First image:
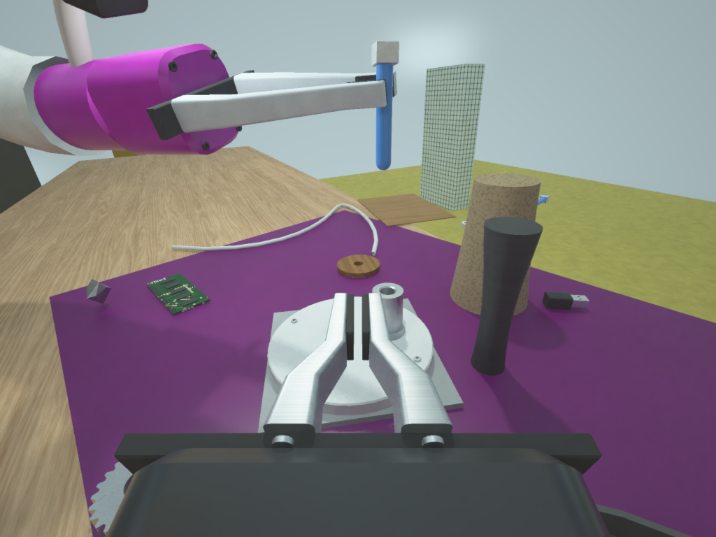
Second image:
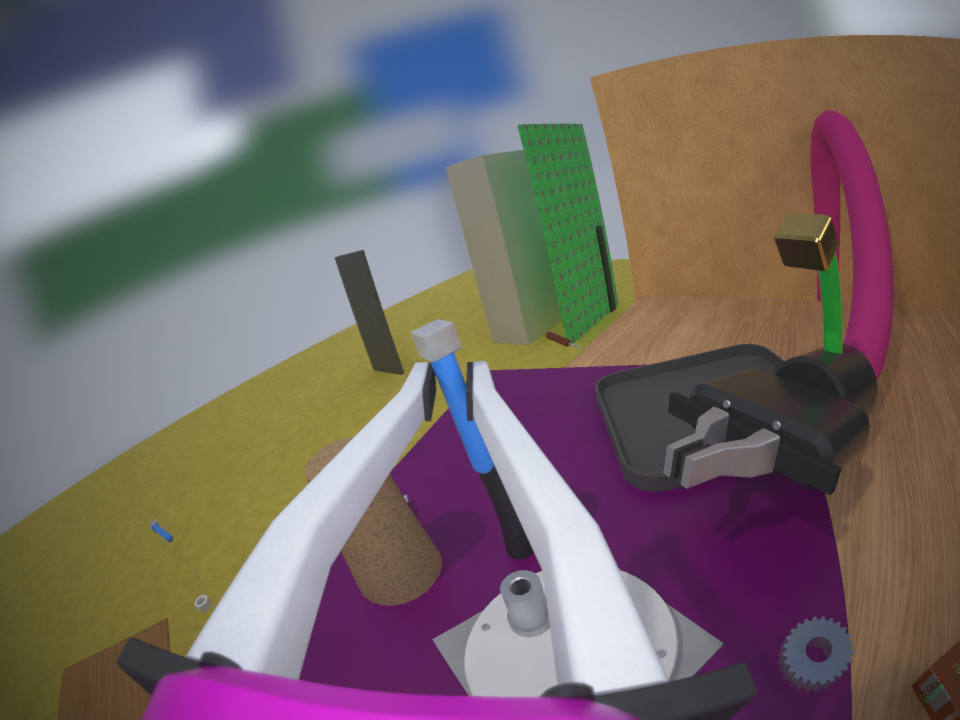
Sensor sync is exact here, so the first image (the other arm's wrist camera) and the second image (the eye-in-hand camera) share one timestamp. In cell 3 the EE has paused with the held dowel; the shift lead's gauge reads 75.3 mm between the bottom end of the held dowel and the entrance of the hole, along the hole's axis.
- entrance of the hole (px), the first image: (387, 290)
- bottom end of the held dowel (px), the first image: (383, 170)
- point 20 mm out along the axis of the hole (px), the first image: (388, 262)
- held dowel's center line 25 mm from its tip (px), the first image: (384, 119)
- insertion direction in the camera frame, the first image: [0.03, 0.89, 0.45]
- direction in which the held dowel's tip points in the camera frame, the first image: [0.02, 0.92, 0.40]
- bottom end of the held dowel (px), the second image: (486, 470)
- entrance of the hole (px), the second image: (520, 586)
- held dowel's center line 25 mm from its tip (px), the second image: (464, 415)
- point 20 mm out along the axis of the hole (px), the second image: (512, 560)
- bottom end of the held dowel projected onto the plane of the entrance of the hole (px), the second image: (524, 589)
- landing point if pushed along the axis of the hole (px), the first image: (383, 291)

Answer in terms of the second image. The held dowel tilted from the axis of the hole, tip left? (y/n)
no

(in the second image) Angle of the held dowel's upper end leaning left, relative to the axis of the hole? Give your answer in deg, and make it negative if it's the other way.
3

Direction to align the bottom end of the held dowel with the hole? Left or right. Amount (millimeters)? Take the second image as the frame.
left, 1 mm

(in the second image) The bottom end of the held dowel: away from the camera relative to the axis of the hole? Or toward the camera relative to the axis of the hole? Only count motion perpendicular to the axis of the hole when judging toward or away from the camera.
toward
